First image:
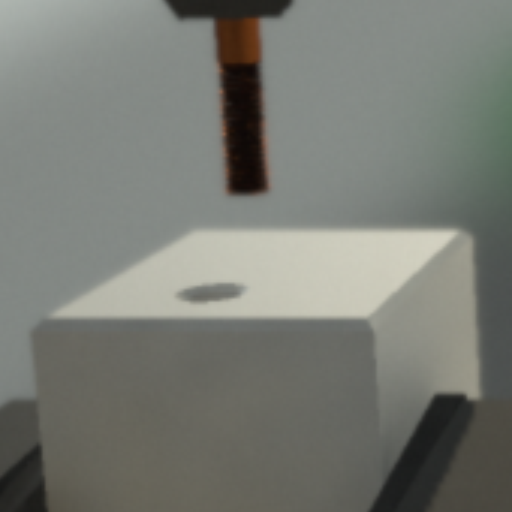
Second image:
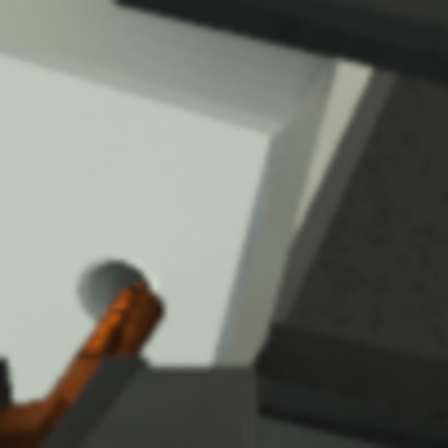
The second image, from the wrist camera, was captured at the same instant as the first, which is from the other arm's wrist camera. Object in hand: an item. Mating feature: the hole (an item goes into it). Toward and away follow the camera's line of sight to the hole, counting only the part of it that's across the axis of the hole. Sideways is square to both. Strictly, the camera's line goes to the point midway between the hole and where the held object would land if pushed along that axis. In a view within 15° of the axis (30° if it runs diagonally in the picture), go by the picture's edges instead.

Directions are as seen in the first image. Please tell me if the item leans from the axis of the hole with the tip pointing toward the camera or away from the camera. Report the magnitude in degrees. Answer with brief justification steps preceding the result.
Tip at [247, 192]
10 mm back along its center line: [238, 45]
If it were straight, that would be at [236, 45]
The difference has a component of 0.0 px toward the camera
At about 1.82 px/mm, that's 0.0 / 1.82 = 0.0 mm
Its back end leans asin(0.0 / 10) = 0° that way
Final answer: 0°
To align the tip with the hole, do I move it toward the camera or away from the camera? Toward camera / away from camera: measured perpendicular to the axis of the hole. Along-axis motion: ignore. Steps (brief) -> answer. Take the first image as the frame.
The first image: tip at [247, 192], hole at [212, 292]
The second image: tip at [140, 307], hole at [117, 293]
Let g be the gap along the axis, d the offset away from the first image's camera, and s the offset to the right in the first image
s ≈ 2.7 mm
In the first image it looks 6.6 mm out along the axis: 0.97 g + 0.25 d = 6.6
In the second image it looks 1.5 mm across the axis (right is positive): -0.76 d - 0.64 s = 1.5
Solving: g = 7.9 mm, d = -4.2 mm
Final answer: Away
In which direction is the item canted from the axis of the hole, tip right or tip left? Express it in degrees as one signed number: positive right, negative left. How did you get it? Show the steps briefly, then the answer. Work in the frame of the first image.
Tip at [247, 192]
10 mm back along its center line: [238, 45]
If it were straight, that would be at [236, 45]
The difference has a component of 1.5 px right
At about 16.03 px/mm, that's 1.5 / 16.03 = 0.1 mm
Its back end leans asin(0.1 / 10) = 1° that way, so its tip points left
Final answer: -1
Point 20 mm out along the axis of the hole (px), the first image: [190, 8]
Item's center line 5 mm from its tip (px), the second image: [112, 347]
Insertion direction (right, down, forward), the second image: [0.04, -0.32, 0.95]
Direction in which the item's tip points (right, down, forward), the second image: [0.04, -0.31, 0.95]
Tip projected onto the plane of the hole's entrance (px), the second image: [180, 247]
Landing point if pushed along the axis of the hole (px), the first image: [255, 304]
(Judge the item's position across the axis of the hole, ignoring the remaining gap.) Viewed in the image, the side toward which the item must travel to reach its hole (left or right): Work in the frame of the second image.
Left
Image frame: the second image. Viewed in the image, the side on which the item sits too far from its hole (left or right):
Right
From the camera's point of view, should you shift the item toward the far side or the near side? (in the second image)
The far side
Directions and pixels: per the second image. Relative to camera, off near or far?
Near
